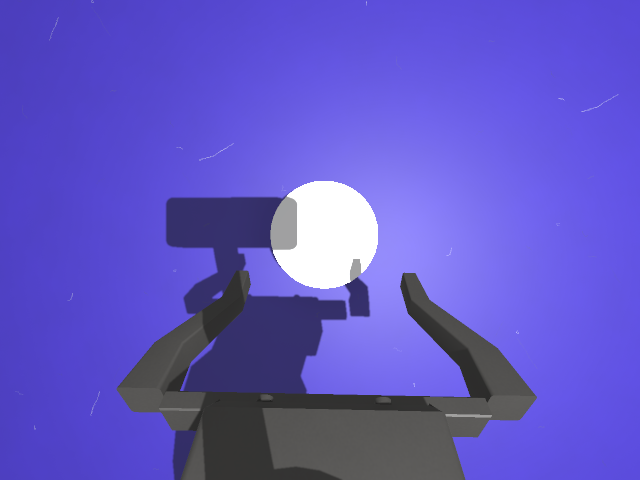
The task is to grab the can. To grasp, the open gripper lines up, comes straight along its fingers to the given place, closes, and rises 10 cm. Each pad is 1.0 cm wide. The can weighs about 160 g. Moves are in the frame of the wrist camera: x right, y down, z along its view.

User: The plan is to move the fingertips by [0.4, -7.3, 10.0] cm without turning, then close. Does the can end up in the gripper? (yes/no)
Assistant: no

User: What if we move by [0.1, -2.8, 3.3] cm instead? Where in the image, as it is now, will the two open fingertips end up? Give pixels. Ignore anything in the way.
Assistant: [263, 225] and [387, 226]

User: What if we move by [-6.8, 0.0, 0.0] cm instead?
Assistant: [112, 278] and [263, 280]

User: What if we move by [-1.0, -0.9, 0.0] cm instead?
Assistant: [230, 259] and [381, 261]

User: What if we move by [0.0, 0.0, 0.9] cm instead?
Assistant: [253, 275] and [396, 277]

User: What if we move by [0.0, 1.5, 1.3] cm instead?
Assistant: [255, 302] and [394, 304]

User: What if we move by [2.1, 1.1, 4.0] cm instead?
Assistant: [298, 286] and [417, 288]

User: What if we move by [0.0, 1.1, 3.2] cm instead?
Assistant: [262, 288] and [386, 290]

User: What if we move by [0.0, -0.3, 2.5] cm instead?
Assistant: [259, 266] and [389, 268]
